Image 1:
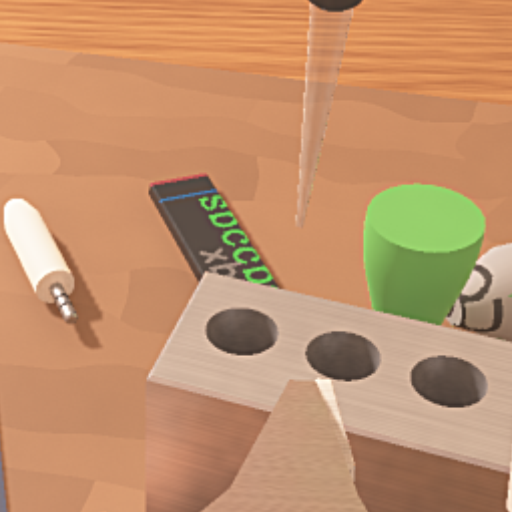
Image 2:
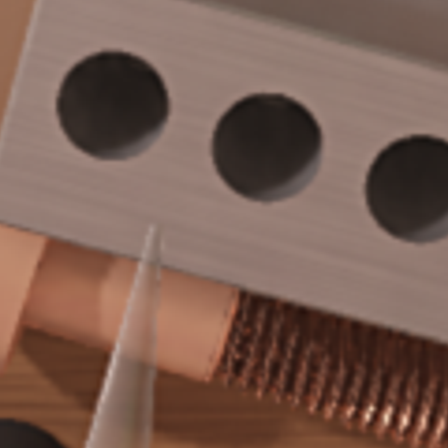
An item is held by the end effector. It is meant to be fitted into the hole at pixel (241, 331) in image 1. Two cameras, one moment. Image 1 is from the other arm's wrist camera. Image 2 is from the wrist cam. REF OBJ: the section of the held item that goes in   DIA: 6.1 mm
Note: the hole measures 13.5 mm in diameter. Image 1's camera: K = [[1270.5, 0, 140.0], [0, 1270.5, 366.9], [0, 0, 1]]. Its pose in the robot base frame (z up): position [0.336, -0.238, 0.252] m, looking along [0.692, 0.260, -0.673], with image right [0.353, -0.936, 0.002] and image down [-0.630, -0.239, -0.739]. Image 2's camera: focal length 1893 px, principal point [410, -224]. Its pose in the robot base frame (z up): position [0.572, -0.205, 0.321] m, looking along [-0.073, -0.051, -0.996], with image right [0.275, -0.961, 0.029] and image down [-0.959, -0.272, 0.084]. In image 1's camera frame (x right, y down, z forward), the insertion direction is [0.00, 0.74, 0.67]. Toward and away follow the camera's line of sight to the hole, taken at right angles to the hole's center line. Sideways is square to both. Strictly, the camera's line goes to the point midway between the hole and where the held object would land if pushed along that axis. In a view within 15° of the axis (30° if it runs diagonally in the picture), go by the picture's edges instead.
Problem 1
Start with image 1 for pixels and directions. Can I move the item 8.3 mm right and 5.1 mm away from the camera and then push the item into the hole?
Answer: No. That move goes the wrong way. Swing the item's rear end 10.8 degrees away from the camera, pivoting on its leading end. Move the item 8.3 mm left and 5.1 mm away from the camera. Then guide it straight in.
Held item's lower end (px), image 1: [299, 225]
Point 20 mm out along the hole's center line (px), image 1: [248, 243]
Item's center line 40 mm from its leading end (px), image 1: [328, 27]
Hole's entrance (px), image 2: [113, 105]
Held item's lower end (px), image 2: [156, 226]
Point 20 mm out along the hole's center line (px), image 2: [89, 153]
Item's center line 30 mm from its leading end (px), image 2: [127, 395]
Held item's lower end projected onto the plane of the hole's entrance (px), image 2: [181, 150]
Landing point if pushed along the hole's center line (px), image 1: [286, 353]
